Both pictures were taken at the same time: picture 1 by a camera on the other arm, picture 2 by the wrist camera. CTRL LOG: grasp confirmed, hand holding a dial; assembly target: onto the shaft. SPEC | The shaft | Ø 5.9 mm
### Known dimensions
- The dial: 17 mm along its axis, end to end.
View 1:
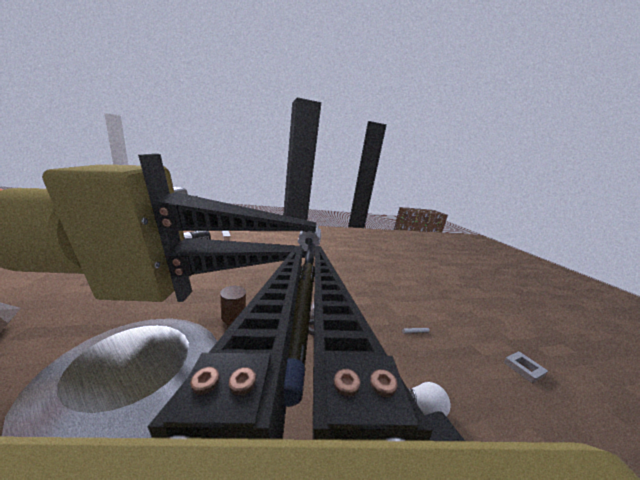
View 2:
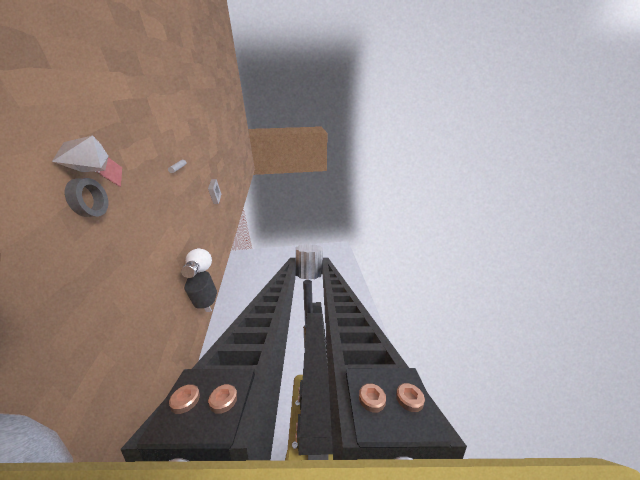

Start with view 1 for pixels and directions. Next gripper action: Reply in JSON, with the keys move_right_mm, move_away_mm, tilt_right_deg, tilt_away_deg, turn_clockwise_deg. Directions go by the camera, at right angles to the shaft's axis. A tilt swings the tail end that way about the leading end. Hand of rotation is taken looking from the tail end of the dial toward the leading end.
{"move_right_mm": 2.7, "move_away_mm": 0.9, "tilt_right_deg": -2, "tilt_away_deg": 3, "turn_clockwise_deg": 0}
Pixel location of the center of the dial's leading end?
(308, 241)
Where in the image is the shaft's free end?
(311, 246)
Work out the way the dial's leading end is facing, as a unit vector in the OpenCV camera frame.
[-0.08, 0.42, -0.90]
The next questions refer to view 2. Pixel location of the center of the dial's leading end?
(308, 274)
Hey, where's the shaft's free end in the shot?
(307, 281)
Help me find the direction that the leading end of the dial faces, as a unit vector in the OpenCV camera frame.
[-0.02, 0.96, 0.29]
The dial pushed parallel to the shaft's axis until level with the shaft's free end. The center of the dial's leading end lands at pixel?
(309, 283)
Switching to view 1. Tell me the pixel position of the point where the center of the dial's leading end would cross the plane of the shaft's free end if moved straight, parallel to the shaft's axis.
(308, 244)
